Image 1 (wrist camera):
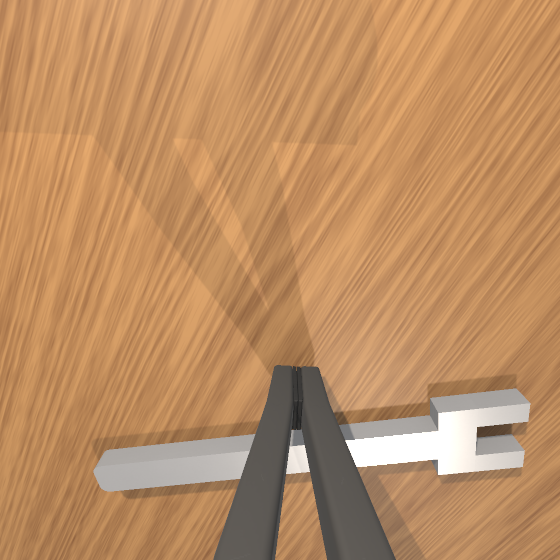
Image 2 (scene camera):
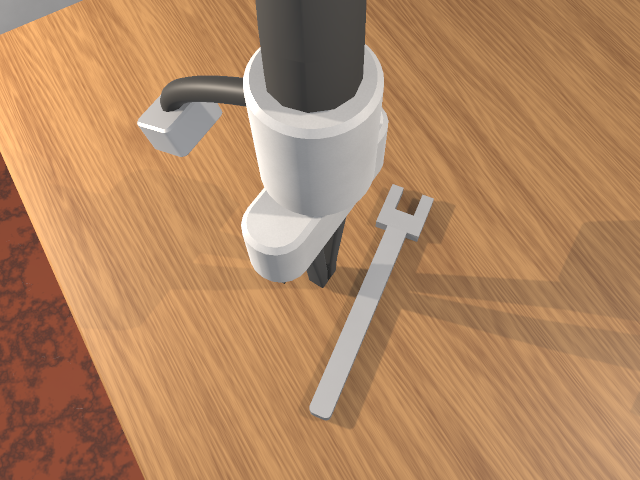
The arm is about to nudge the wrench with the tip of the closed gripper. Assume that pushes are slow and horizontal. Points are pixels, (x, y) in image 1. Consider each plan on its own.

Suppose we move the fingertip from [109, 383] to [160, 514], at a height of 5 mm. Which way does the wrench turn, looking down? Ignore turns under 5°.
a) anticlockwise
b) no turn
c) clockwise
a

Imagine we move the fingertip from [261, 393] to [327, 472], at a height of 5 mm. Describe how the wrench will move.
It slides, and turns counterclockwise by about 5° (seen from above).

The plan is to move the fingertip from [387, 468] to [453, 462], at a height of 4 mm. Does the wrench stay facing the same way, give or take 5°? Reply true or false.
true
